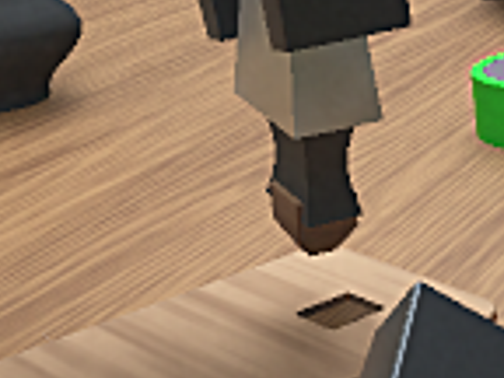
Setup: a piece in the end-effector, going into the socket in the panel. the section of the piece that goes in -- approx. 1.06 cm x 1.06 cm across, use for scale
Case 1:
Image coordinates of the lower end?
(317, 247)
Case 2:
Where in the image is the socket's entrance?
(340, 310)
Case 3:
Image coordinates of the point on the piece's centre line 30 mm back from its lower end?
(305, 77)
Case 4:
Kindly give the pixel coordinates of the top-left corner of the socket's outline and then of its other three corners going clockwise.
(292, 313), (347, 292), (387, 307), (333, 330)
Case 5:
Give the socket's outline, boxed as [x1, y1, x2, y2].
[292, 292, 387, 330]
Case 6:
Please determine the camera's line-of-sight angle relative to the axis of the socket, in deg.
66.6°
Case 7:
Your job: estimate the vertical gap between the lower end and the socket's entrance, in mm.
8.0 mm
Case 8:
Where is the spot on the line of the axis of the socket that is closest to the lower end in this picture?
(333, 265)
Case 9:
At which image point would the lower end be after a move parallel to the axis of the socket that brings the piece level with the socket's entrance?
(323, 291)
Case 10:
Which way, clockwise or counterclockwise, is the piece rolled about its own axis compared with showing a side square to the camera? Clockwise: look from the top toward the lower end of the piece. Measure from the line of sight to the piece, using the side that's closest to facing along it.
Counterclockwise
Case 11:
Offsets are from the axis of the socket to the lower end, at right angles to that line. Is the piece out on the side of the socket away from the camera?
Yes
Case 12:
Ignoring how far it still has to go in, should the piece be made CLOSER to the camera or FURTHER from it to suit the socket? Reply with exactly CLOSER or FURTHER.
CLOSER
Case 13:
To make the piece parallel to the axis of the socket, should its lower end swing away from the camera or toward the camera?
Toward
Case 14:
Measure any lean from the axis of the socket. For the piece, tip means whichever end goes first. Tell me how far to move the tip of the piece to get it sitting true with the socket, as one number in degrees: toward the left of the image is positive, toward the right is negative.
-4.0°
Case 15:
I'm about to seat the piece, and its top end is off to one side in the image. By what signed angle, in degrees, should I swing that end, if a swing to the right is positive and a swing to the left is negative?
-4.0°
